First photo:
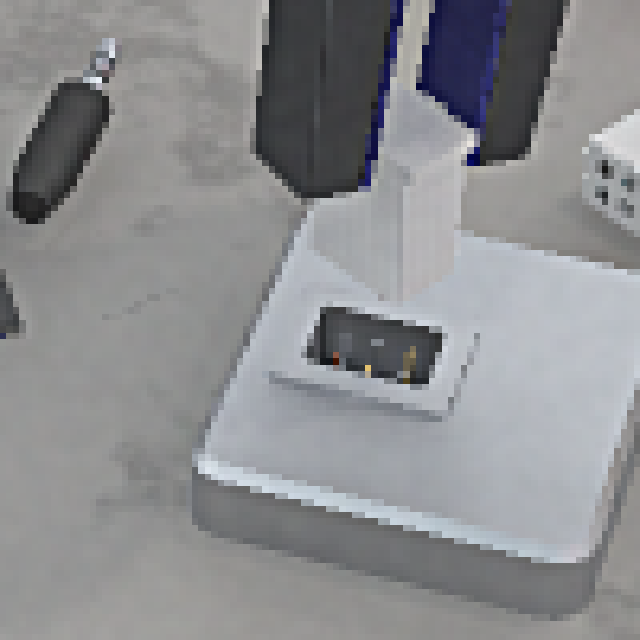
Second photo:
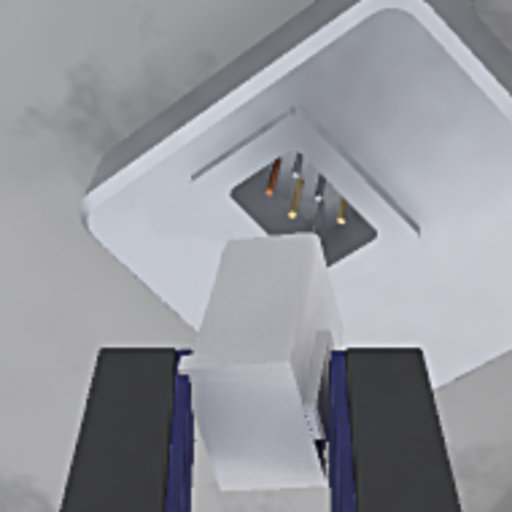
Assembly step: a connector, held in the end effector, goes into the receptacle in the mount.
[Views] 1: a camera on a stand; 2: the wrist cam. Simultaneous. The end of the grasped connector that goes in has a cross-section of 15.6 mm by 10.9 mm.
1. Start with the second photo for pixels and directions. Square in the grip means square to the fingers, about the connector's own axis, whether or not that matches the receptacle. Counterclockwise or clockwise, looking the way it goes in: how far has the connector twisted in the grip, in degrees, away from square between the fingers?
counterclockwise, 14 degrees

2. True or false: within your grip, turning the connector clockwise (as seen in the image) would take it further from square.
False

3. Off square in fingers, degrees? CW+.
-14°

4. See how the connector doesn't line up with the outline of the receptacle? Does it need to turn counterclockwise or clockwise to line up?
counterclockwise
